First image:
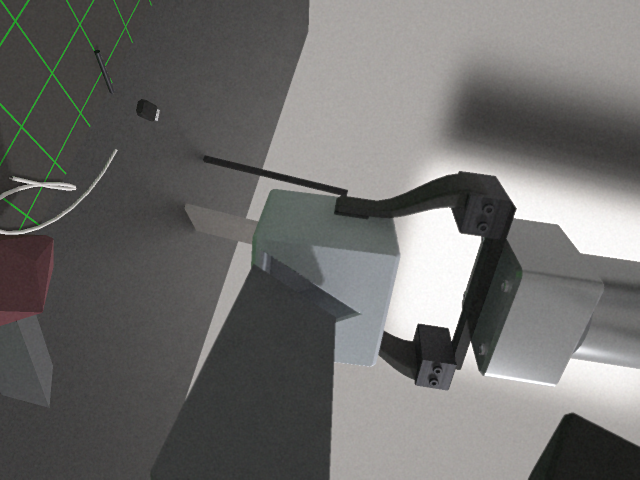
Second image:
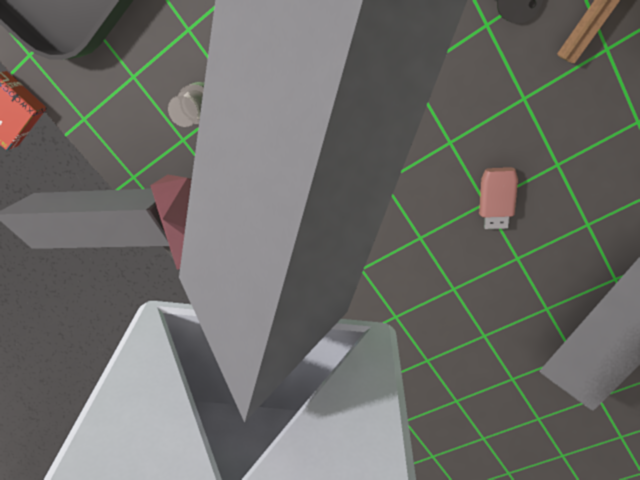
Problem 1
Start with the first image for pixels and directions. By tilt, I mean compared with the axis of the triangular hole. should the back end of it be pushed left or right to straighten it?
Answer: right

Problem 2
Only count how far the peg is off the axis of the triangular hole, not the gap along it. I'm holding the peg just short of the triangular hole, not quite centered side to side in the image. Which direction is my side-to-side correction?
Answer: Rightward.

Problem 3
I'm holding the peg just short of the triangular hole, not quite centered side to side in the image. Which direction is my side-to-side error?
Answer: Leftward.

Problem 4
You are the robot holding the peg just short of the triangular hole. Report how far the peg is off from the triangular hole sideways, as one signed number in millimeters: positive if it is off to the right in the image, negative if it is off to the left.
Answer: -4.6 mm

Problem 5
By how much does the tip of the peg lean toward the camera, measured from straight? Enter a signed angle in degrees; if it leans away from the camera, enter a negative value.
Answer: -10°

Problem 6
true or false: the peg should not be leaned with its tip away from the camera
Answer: true

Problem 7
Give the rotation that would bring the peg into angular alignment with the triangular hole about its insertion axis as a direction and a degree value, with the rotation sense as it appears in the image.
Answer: clockwise 2 deg

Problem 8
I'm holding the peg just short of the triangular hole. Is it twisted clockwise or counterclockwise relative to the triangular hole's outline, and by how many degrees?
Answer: Counterclockwise, 2 degrees.
